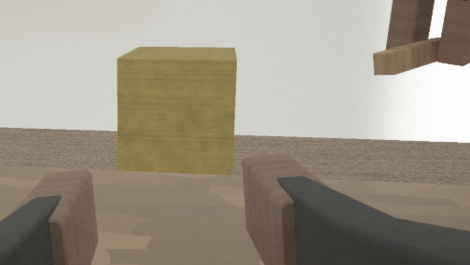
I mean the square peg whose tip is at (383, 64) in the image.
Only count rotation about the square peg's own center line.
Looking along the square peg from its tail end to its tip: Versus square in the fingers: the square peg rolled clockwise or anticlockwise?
Clockwise
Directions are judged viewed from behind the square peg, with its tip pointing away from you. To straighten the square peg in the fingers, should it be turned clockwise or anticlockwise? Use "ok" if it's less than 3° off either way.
Anticlockwise
